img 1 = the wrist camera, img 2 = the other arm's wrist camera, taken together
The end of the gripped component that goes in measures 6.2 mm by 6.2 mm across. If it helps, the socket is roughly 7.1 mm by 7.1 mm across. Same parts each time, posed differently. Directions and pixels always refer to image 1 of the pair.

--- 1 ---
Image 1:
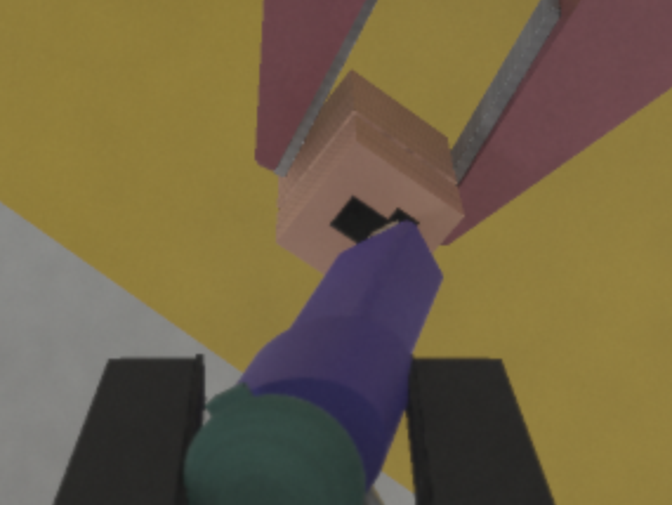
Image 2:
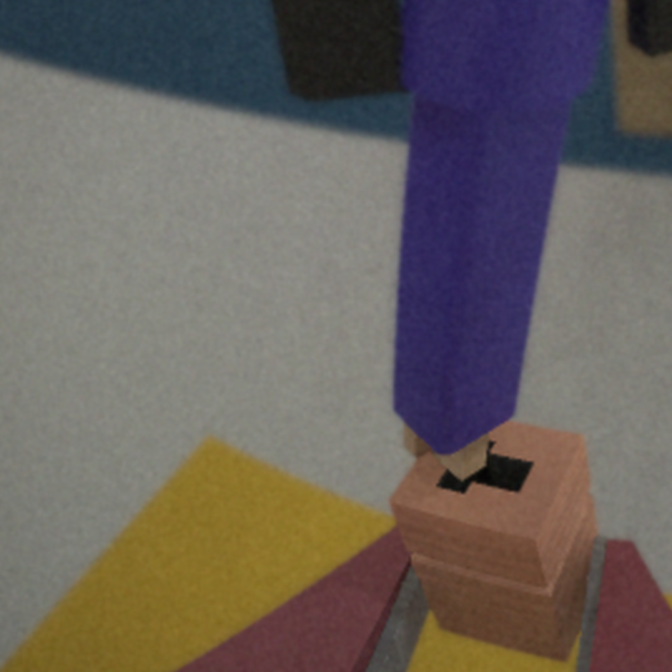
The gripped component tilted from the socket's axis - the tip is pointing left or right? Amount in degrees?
right, 10°

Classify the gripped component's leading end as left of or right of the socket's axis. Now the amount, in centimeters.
right, 0.28 cm

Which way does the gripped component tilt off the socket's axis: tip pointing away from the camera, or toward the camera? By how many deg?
away, 11°

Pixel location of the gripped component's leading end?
(398, 251)

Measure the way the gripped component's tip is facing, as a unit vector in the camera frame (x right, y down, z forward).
[0.20, -0.32, 0.93]

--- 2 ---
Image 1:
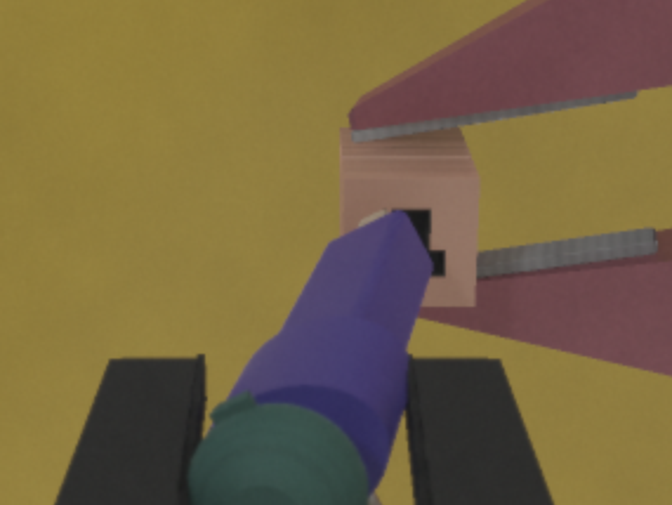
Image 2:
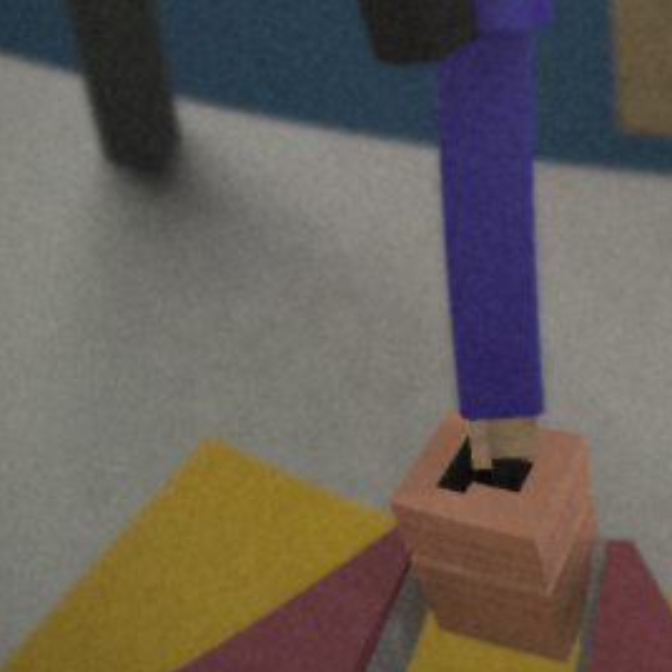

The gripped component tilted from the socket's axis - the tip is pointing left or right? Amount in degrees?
right, 10°

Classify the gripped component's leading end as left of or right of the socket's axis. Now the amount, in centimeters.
left, 0.22 cm

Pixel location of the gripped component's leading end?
(387, 238)

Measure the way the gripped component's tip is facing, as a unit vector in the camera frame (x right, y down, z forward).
[0.17, -0.36, 0.92]

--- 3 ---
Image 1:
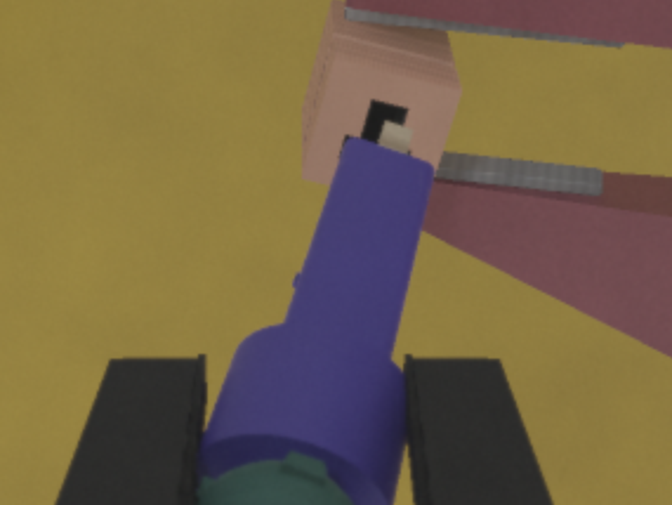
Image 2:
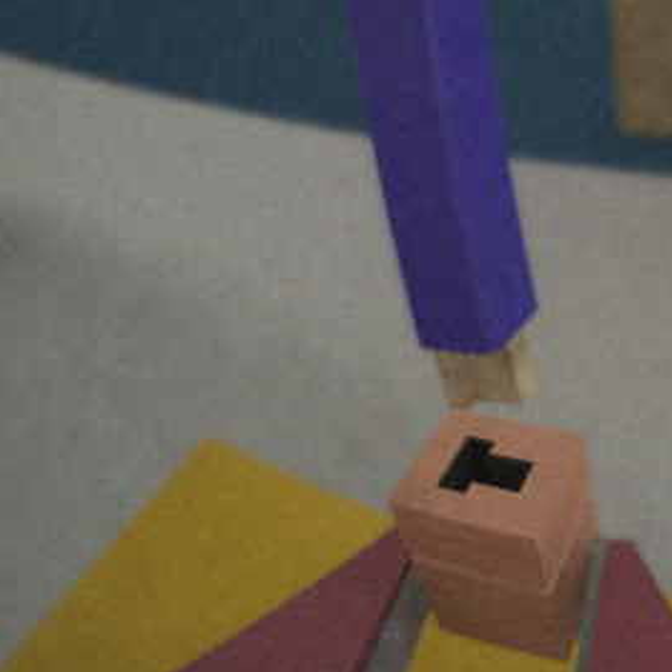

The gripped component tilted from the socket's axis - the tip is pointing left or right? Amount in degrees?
right, 11°

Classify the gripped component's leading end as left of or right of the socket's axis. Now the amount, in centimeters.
right, 0.09 cm

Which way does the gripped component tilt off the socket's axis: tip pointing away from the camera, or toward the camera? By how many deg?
toward, 5°

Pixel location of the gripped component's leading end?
(390, 149)

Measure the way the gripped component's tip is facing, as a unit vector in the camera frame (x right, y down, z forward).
[0.18, -0.57, 0.81]

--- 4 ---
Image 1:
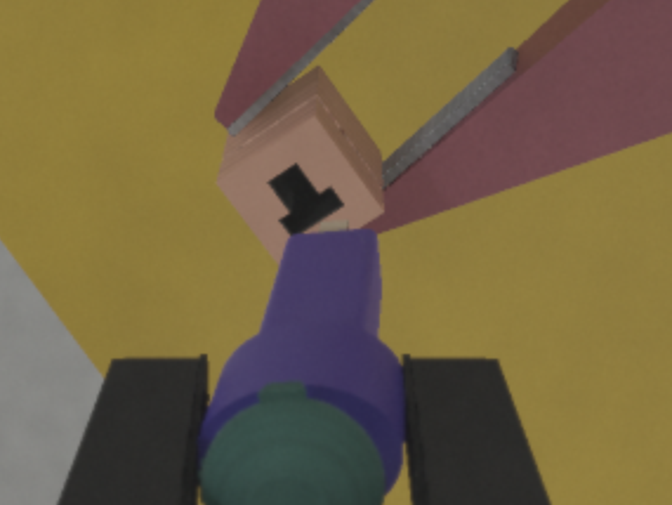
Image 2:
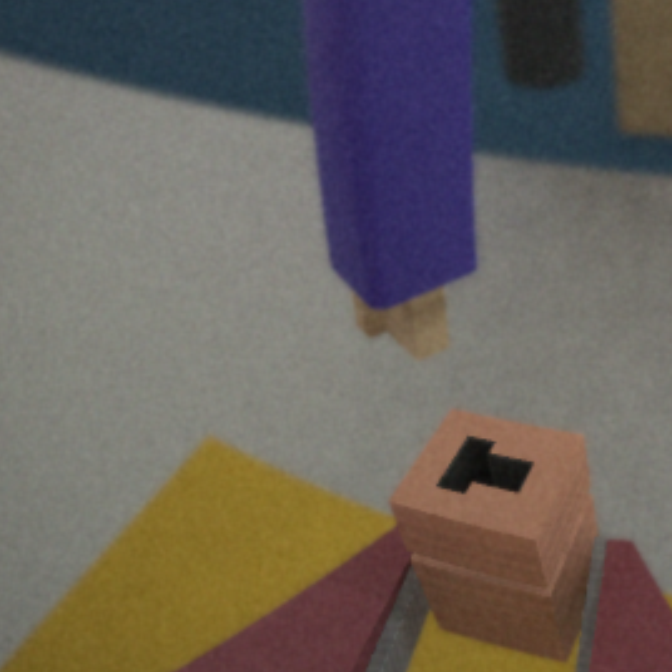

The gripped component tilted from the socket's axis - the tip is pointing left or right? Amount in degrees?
right, 3°

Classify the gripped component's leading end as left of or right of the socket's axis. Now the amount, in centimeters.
right, 0.45 cm

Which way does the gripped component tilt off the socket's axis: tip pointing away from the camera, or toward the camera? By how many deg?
away, 6°

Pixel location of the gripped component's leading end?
(337, 248)

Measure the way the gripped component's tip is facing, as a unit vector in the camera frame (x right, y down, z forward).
[0.07, -0.33, 0.94]

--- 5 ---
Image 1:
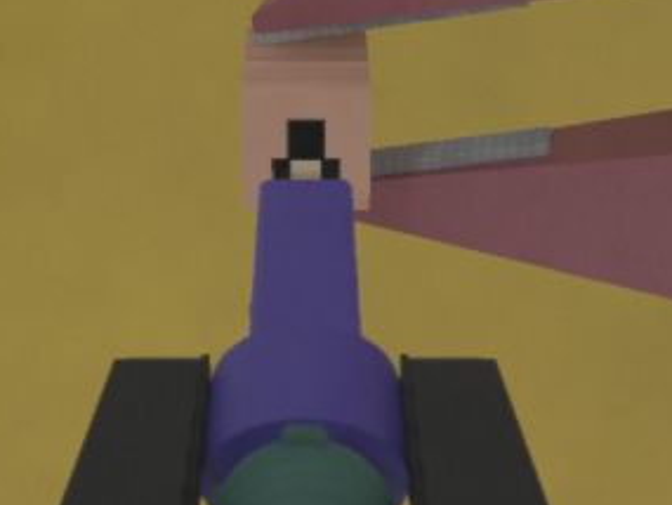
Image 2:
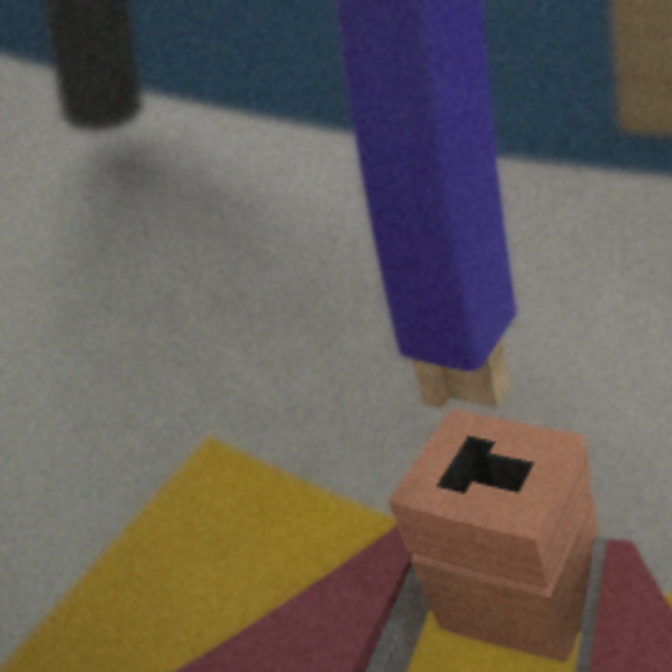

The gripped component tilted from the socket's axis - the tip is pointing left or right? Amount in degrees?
0°

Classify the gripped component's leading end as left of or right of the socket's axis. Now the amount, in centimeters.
0.00 cm

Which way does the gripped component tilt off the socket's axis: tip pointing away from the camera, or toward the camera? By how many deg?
0°

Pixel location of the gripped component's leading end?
(305, 187)

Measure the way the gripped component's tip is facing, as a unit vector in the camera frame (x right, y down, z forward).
[0.00, -0.48, 0.88]
